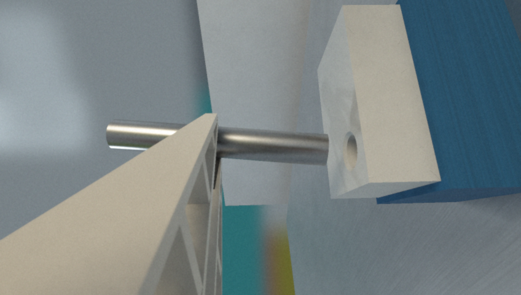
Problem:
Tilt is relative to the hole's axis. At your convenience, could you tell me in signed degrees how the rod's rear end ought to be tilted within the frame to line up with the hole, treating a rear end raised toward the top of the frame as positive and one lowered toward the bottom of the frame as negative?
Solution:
-6°
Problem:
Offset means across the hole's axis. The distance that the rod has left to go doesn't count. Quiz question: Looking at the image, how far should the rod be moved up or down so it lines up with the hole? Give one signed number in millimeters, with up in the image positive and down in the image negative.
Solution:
-0.7 mm
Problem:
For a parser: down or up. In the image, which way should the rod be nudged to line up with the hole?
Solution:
down
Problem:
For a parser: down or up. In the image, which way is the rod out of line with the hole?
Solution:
up
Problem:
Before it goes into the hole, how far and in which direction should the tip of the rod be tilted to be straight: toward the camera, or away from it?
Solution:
6° away from the camera
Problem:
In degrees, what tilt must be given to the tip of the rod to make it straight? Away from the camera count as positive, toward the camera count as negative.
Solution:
+6°
